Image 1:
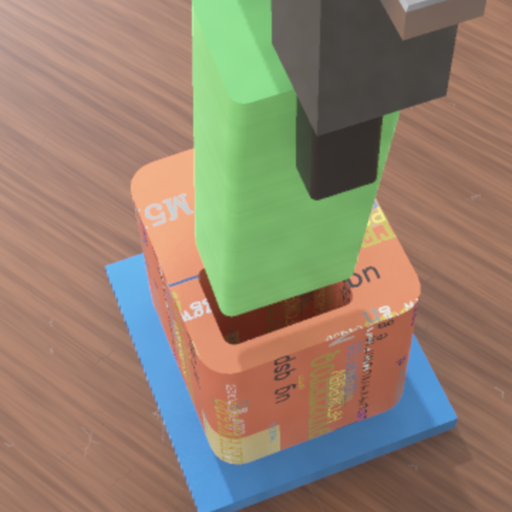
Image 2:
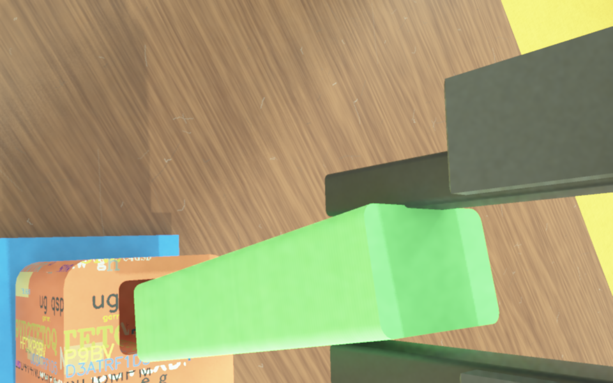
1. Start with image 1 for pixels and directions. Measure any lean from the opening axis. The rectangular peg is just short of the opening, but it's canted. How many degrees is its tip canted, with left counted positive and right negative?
+3°

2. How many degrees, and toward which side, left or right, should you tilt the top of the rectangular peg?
3 degrees, left

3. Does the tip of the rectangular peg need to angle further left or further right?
Further right

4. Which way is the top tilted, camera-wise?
Toward the camera.

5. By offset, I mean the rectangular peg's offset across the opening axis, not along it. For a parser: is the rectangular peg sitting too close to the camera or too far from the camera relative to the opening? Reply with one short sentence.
It is too far from the camera.

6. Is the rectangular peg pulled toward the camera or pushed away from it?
pushed

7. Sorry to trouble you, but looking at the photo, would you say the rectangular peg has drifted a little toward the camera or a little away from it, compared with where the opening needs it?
away
